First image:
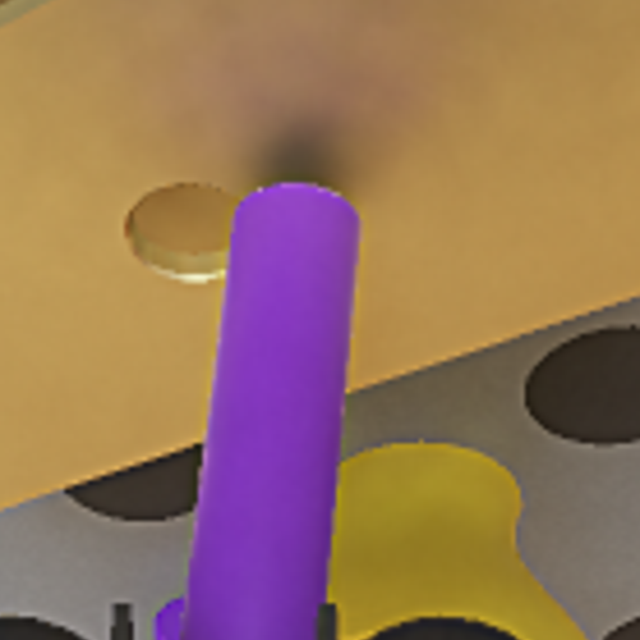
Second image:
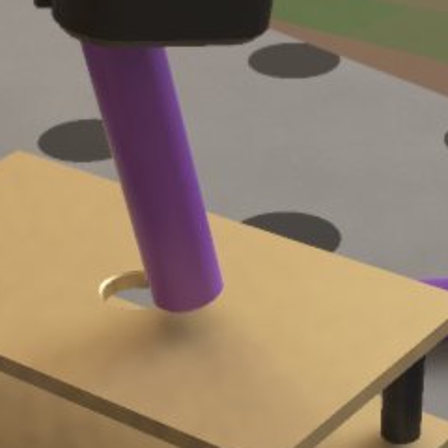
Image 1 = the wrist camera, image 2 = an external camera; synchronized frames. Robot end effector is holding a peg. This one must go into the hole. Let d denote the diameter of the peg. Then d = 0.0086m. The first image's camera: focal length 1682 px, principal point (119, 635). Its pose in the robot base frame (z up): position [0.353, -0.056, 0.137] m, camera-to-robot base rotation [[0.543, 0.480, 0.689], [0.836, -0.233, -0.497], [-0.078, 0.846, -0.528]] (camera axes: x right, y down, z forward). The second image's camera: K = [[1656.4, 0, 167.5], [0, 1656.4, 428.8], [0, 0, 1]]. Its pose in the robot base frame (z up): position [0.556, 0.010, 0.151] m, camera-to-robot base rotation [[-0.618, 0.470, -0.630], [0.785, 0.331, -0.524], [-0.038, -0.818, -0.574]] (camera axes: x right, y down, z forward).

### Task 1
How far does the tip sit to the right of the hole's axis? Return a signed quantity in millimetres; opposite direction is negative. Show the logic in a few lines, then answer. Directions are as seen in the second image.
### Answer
Tip at (189, 295), hole at (137, 289)
Gap along the axis ≈ 2.1 mm
Pushed straight in, it lands at (189, 311)
Its miss has a component of 51.2 px to the right
Scale that way ≈ 8.32 px/mm
Offset = 51.2 / 8.32 = 6.2 mm
=> +6.2
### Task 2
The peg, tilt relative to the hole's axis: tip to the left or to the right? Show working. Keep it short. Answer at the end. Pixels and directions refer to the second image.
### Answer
Tip at (189, 295)
30 mm back along its center line: (127, 62)
If it were straight, that would be at (180, 54)
The difference has a component of 53.6 px to the left
At about 9.29 px/mm, that's 53.6 / 9.29 = 5.8 mm
Its tail end leans asin(5.8 / 30) = 11° that way, so its tip points to the right
=> Right
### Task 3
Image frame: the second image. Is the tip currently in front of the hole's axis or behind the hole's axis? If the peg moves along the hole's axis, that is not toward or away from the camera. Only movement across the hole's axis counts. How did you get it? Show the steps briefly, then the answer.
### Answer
The second image: tip at (189, 295), hole at (137, 289)
The first image: tip at (297, 216), hole at (191, 233)
Let g be the gap along the axis, d the offset away from the second image's camera, and s the offset to the right in the second image
s ≈ 6.2 mm
In the second image it looks -1.1 mm out along the axis: 0.86 g + 0.5 d - 0.01 s = -1.1
In the first image it looks 7.1 mm across the axis (right is positive): -0.96 d + 0.28 s = 7.1
Solving: g = 2.0 mm, d = -5.6 mm
=> In front
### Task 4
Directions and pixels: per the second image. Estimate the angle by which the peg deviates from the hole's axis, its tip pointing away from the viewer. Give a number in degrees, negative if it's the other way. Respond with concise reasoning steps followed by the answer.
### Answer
If it were straight, the peg would be seen about 60° from end-on
It's seen about 60° from end-on
Its tail end leans 60 - 60 = 0°
=> 0
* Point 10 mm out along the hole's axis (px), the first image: (182, 339)
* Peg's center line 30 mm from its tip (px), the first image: (252, 622)
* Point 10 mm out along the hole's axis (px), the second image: (133, 216)
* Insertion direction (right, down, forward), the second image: [0.04, 0.82, 0.57]
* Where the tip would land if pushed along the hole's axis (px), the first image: (298, 194)
